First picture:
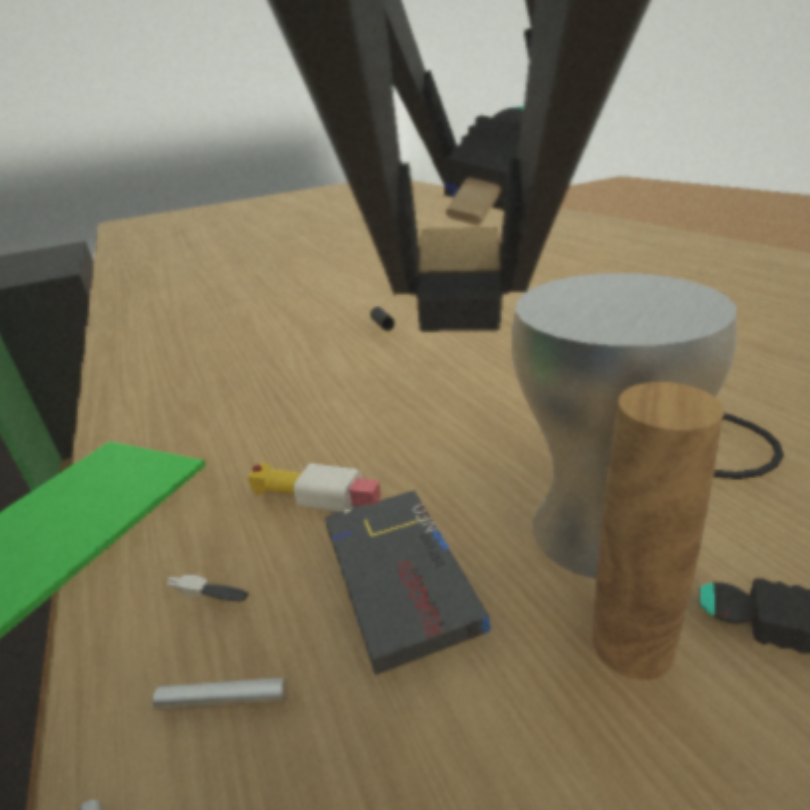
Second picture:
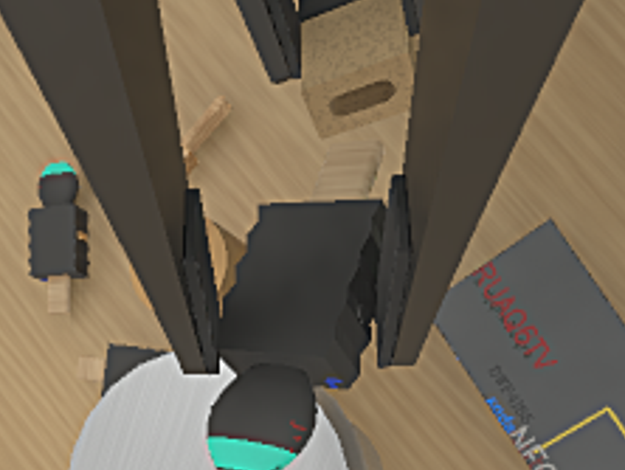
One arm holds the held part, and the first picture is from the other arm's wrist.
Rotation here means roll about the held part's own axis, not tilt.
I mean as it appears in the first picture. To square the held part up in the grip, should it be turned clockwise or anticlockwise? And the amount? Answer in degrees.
24° anticlockwise

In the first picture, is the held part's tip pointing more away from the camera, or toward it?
toward
